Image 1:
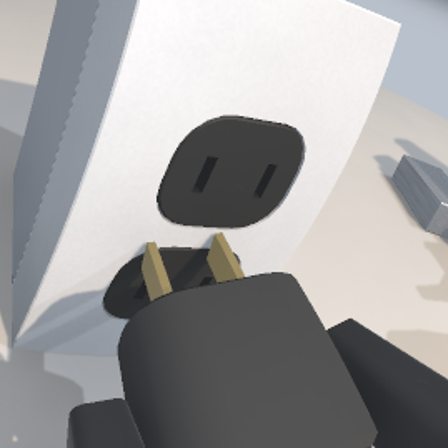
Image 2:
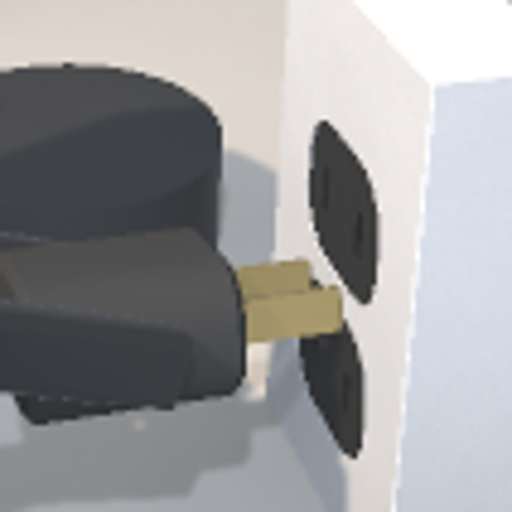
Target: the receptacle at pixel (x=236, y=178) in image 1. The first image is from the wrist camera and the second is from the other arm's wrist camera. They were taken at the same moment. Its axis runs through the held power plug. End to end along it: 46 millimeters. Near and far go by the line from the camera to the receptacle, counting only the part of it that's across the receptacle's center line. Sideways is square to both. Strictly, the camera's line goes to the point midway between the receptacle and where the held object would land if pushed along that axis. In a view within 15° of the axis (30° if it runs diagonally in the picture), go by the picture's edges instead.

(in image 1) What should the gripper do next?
Twist the held power plug 14° clockwise, as seen from its back end. Move the held power plug 14 mm to the right and 8 mm toward the viewer. Then push it straight in.

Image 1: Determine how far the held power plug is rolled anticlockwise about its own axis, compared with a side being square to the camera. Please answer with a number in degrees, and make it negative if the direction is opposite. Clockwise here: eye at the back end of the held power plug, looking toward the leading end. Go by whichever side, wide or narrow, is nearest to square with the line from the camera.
-27
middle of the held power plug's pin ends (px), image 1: (181, 249)
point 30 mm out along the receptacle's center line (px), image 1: (325, 316)
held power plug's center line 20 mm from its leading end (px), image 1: (216, 338)
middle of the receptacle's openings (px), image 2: (341, 212)
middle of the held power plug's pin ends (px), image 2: (325, 293)
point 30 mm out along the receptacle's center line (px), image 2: (133, 238)
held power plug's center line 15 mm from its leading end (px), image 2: (225, 307)
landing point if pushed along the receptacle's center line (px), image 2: (326, 293)
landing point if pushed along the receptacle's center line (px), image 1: (181, 248)

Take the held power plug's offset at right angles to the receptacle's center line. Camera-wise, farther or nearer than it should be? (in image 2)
Farther

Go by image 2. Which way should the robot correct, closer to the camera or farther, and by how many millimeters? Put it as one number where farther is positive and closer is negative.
-12 mm
